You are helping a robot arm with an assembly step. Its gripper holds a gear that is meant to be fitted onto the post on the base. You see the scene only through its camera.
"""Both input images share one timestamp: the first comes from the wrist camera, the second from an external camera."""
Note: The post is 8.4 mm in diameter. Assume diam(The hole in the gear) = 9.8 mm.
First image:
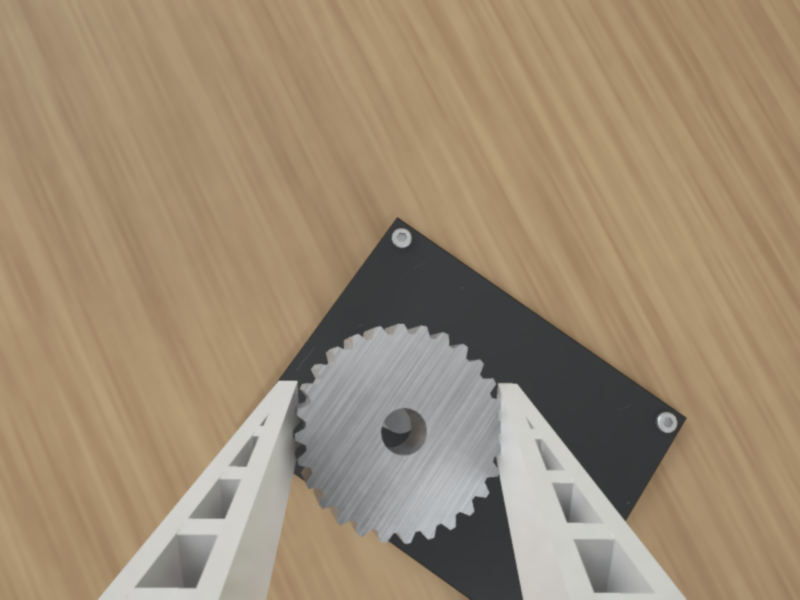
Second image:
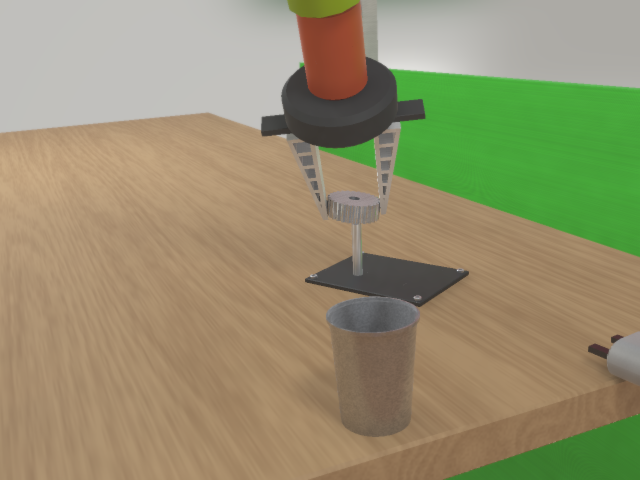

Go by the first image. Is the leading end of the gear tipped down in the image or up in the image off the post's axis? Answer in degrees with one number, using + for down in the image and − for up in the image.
-3
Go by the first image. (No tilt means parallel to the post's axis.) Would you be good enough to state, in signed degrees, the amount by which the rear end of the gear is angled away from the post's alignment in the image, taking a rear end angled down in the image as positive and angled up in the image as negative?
+3°
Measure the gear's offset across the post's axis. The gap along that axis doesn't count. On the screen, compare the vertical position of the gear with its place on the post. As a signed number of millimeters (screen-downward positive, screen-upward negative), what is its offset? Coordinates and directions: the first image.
+2.3 mm
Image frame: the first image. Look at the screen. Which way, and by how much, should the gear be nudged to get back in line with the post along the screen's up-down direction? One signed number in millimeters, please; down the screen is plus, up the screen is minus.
-2.3 mm
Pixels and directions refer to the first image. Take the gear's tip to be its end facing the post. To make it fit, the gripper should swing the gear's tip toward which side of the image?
Right
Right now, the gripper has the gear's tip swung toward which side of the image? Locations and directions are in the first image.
Left
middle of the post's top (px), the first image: (400, 415)
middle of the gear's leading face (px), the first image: (390, 426)
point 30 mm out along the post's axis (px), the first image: (411, 416)
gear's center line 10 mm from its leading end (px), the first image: (399, 429)
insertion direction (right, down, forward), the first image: [-0.07, 0.16, 0.98]
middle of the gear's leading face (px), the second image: (352, 215)
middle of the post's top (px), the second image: (356, 223)
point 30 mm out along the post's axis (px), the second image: (355, 189)
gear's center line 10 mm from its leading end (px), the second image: (353, 204)
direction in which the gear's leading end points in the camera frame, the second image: [-0.08, 0.94, 0.34]
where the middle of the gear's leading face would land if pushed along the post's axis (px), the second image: (352, 224)
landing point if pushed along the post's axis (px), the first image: (388, 425)
